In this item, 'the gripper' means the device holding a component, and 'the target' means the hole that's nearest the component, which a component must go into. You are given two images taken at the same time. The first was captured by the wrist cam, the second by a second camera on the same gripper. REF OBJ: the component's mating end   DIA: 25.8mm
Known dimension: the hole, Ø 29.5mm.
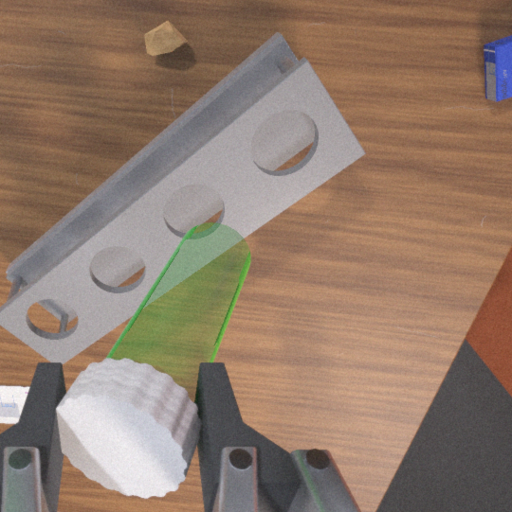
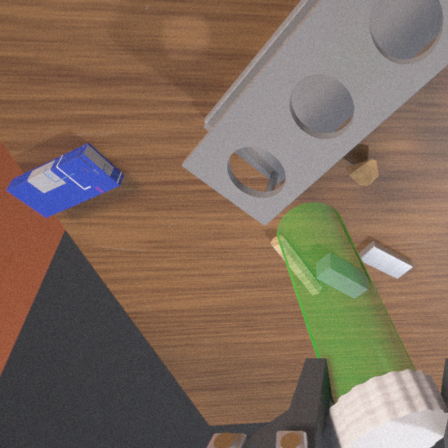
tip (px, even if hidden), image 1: [215, 254]
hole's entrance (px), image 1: [194, 212]
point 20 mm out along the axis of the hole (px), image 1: [198, 233]
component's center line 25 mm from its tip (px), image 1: [196, 290]
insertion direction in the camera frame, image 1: [0.00, -0.61, 0.79]
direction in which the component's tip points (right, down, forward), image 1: [0.36, -0.55, 0.76]
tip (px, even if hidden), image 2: [309, 229]
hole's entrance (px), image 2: [322, 108]
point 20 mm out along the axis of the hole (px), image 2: [317, 129]
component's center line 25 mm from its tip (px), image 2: [327, 272]
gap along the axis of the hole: 65 mm
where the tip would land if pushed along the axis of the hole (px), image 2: [325, 143]
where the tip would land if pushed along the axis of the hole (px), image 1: [197, 179]
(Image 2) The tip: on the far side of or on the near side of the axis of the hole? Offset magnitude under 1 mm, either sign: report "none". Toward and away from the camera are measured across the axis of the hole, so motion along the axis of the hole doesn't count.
far side
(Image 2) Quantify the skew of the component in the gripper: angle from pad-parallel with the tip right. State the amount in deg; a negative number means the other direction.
-21
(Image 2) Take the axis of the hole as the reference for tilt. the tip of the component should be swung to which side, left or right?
right
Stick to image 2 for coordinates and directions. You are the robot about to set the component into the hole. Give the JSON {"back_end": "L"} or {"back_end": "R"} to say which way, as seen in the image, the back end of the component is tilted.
{"back_end": "R"}
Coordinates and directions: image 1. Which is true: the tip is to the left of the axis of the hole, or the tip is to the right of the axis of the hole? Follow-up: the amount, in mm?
right, 5 mm
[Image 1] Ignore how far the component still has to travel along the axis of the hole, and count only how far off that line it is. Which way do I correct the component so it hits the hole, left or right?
left
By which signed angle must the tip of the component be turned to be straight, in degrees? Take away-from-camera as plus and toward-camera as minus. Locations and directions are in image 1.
-8°
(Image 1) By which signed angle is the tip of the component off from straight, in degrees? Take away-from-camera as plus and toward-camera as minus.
+8°
